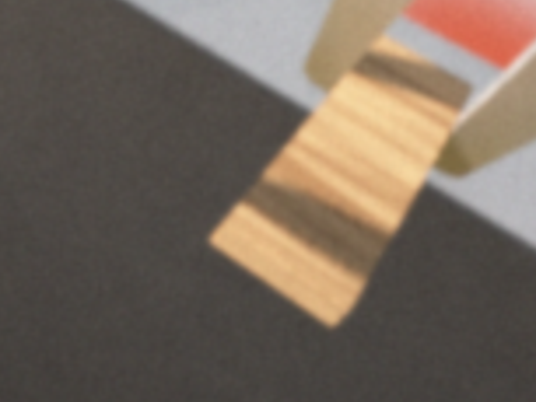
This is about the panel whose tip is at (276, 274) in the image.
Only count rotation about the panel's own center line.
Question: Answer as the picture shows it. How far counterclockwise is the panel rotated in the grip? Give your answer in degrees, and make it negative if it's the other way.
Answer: 5

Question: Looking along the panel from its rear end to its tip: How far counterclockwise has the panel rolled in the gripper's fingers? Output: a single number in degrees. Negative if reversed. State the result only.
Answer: -5
